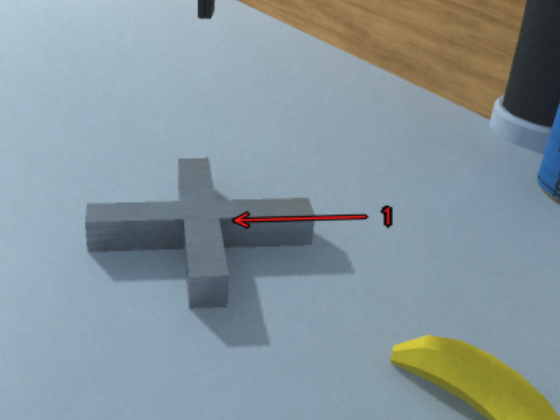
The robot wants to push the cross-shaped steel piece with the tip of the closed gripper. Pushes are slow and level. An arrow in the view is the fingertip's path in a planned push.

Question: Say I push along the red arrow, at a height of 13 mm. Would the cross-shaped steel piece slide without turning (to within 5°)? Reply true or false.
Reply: true
